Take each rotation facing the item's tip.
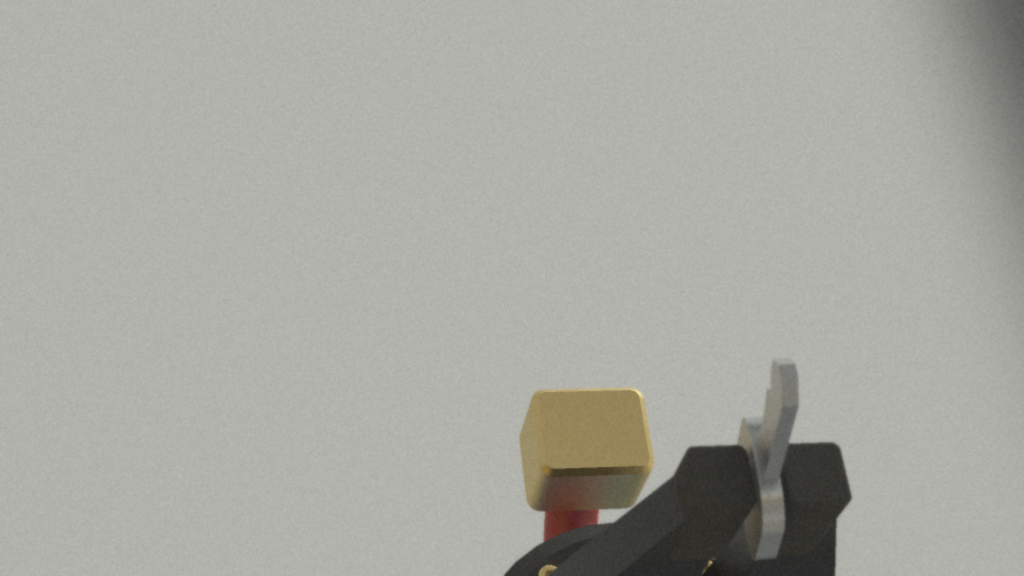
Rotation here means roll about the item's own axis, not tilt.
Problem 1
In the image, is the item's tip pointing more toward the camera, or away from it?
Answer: toward
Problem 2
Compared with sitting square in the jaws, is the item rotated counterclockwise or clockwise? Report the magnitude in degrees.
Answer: clockwise, 1°
